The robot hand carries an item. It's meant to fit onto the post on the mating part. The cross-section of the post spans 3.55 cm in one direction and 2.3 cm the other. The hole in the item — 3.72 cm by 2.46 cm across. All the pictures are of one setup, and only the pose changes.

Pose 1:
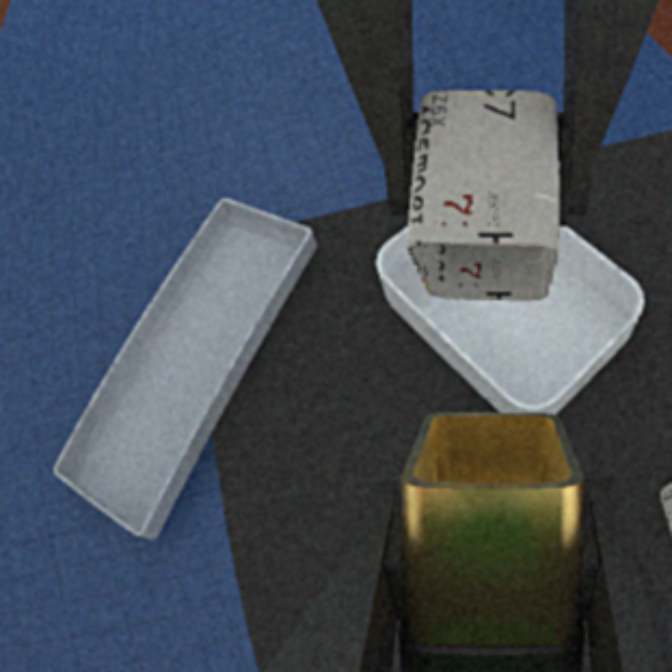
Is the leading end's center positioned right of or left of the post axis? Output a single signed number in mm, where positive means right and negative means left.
-1.3

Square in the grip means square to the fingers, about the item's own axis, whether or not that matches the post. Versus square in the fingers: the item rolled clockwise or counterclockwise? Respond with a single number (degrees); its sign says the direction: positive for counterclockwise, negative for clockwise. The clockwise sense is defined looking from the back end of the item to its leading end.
-1

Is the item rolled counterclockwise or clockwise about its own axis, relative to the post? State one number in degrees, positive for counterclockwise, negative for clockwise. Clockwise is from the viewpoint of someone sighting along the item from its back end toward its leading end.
-2

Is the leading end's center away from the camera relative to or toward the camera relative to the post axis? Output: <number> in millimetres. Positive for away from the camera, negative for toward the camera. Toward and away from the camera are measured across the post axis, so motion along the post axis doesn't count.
32.6
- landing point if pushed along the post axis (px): [485, 393]
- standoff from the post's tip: 23.8 mm

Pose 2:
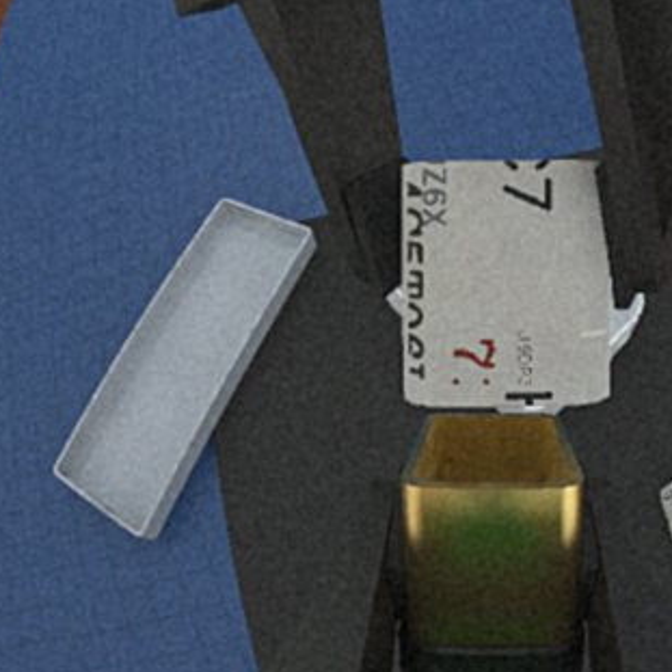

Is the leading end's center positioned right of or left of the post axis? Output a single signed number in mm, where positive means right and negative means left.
1.6

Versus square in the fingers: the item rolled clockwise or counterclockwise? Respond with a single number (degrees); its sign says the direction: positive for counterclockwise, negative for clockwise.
30

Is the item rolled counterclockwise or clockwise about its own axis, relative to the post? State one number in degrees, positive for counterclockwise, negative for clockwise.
1

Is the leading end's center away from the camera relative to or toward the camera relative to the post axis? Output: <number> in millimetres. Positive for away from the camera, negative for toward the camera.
5.5
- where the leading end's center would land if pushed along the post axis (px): [503, 433]
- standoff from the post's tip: 9.4 mm
